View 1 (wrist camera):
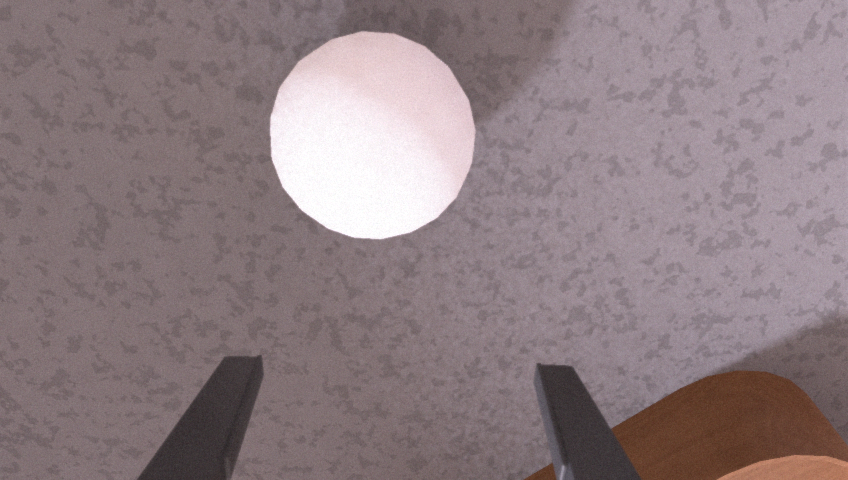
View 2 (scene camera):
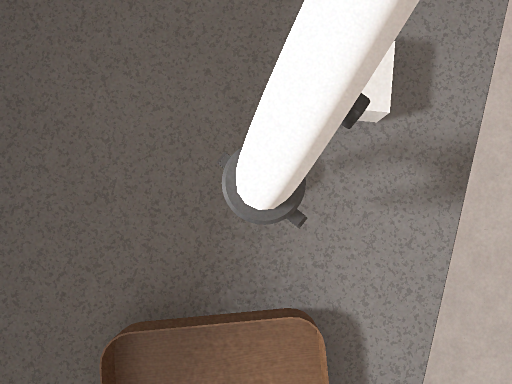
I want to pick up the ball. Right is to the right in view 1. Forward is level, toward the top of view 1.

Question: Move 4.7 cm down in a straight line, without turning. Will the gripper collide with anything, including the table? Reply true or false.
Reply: false
